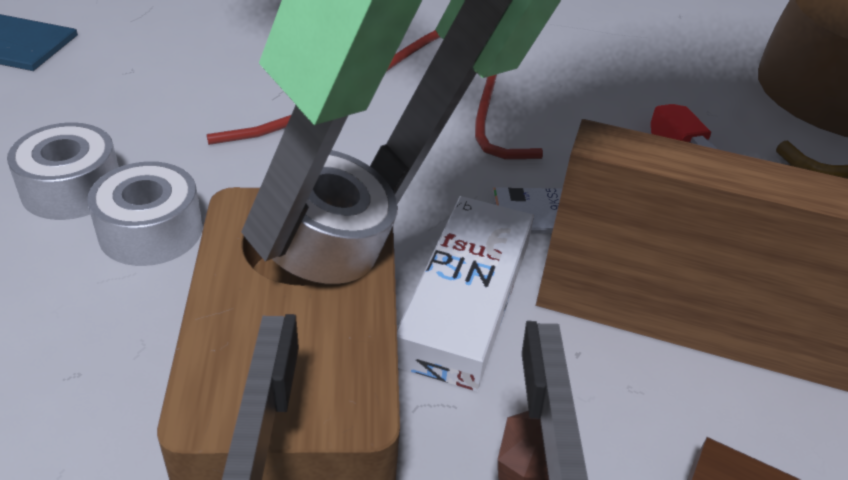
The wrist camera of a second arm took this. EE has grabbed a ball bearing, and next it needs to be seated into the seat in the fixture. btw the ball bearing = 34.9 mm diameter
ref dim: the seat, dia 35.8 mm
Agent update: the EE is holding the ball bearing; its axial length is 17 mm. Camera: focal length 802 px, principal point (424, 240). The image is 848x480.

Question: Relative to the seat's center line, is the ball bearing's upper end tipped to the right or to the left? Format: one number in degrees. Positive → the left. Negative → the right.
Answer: -17

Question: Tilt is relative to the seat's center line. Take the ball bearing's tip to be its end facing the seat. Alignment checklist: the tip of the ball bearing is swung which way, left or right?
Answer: left

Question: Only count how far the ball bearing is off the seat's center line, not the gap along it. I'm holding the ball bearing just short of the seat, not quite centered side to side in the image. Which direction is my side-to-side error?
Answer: Rightward.

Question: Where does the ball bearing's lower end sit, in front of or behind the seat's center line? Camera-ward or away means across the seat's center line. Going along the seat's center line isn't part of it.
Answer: In front

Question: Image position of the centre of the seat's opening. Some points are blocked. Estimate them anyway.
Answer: (306, 240)

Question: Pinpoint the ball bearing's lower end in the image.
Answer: (317, 236)

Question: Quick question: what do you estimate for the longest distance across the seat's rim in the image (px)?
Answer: 126

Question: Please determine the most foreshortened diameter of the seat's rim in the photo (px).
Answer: 84

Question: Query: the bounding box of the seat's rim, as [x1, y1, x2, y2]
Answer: [242, 200, 368, 284]

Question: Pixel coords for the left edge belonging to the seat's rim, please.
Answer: (242, 242)

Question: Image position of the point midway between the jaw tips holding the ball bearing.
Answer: (322, 221)

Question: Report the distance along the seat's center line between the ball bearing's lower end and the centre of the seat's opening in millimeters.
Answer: 5.4 mm

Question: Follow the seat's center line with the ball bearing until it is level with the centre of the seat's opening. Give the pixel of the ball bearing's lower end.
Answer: (318, 250)
